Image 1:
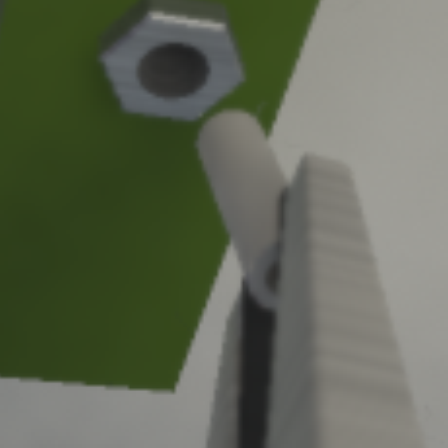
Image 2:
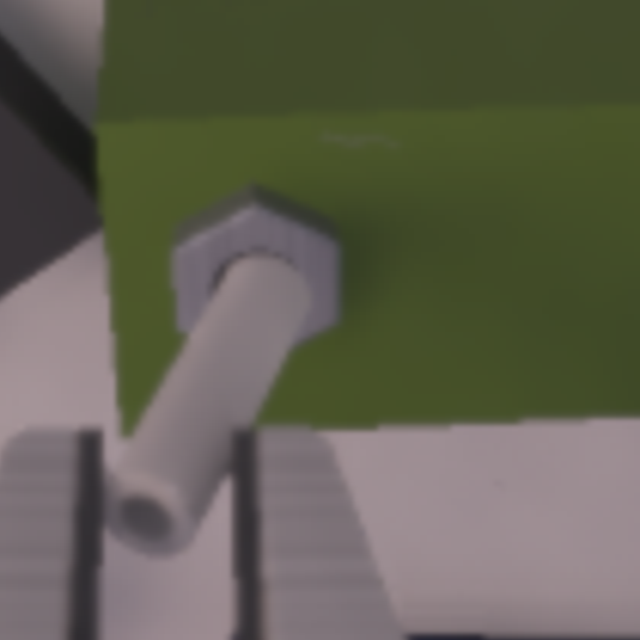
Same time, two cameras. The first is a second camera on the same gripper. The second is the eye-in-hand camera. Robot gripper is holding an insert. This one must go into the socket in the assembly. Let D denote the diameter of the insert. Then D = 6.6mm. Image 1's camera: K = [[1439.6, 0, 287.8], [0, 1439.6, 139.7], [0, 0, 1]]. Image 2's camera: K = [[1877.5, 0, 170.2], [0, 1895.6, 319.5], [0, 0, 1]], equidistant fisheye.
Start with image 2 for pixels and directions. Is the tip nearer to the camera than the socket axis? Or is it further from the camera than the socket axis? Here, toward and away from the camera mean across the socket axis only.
nearer

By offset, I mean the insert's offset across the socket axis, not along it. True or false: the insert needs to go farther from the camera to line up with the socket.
True

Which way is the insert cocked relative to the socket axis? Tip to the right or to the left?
right

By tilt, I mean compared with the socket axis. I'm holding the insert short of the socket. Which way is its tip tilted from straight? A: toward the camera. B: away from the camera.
B

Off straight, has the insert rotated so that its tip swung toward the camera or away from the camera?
Away from the camera

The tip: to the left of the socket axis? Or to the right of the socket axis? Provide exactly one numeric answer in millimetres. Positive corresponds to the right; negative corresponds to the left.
+1
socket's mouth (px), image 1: [173, 71]
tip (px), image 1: [230, 141]
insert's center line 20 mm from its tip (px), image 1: [271, 237]
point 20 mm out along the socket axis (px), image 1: [184, 212]
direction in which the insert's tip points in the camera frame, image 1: [-0.21, -0.41, 0.89]
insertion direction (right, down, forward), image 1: [-0.11, -0.68, 0.73]
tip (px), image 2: [267, 293]
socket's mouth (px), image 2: [257, 289]
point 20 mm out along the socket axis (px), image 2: [267, 446]
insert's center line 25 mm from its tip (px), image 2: [155, 499]
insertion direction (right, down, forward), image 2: [0.00, -0.56, 0.83]
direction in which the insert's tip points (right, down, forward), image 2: [0.32, -0.53, 0.78]
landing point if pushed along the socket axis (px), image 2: [262, 230]
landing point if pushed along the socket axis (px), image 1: [223, 83]

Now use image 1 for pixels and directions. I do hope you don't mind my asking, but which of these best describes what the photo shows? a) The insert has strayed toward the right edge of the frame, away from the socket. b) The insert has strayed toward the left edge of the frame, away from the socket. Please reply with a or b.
a

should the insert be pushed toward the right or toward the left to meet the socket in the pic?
toward the left

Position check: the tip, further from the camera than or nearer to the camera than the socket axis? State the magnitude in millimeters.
further, 2 mm

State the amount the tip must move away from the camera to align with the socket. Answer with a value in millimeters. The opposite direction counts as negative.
-2
